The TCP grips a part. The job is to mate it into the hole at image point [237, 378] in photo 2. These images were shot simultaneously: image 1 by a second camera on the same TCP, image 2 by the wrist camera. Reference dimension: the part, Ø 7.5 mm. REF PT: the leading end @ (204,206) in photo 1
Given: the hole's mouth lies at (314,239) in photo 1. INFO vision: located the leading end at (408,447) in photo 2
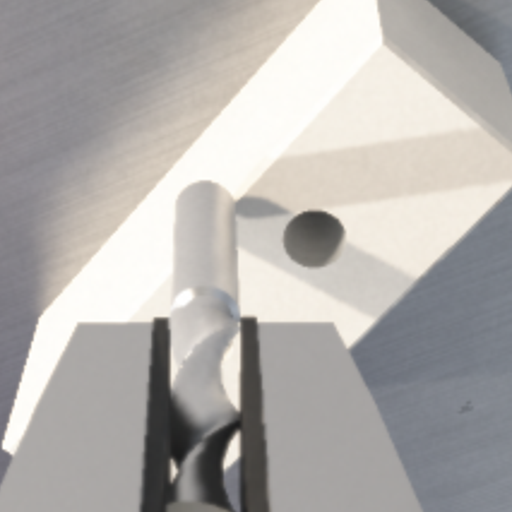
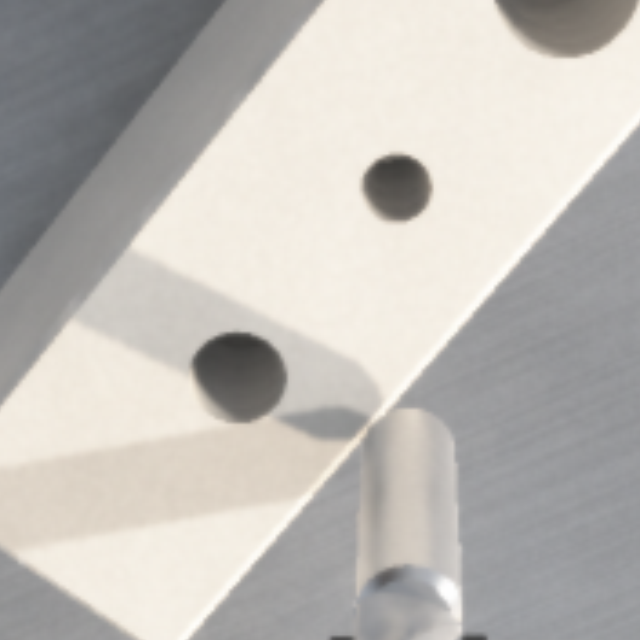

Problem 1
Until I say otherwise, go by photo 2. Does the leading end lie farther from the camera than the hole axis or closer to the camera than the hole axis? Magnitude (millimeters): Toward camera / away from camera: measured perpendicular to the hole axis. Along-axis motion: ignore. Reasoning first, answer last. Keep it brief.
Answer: Photo 2: leading end at (408,447), hole at (237,378)
Photo 1: leading end at (204,206), hole at (314,239)
Let g be the gap along the axis, d the offset away from photo 2's camera, and s the offset to the right in photo 2
s ≈ 13.6 mm
In photo 2 it looks 5.0 mm out along the axis: 0.37 g + 0.93 d - 0.09 s = 5.0
In photo 1 it looks -4.6 mm out along the axis: 0.41 g - 0.91 d - 0.04 s = -4.6
Solving: g = 2.6 mm, d = 5.6 mm
=> 5.6 mm farther
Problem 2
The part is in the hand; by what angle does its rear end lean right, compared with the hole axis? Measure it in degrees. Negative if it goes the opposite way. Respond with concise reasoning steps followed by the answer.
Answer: Leading end at (408,447)
30 mm back along its center line: (408,613)
If it were straight, that would be at (427,615)
The difference has a component of 19.0 px left
At about 14.22 px/mm, that's 19.0 / 14.22 = 1.3 mm
Its rear end leans asin(1.3 / 30) = 2° that way, so its leading end points right
=> -2
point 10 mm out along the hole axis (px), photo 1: (315,273)
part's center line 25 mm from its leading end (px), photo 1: (205,297)
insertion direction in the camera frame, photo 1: [0.07, -0.47, 0.88]
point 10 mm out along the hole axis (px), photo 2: (235,425)
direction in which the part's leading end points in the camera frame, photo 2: [0.02, -0.48, 0.88]
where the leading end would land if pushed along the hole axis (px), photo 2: (406,435)
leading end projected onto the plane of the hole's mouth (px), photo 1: (205,198)
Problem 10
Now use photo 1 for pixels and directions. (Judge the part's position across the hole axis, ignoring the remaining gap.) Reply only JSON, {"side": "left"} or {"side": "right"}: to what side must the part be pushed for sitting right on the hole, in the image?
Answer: {"side": "right"}
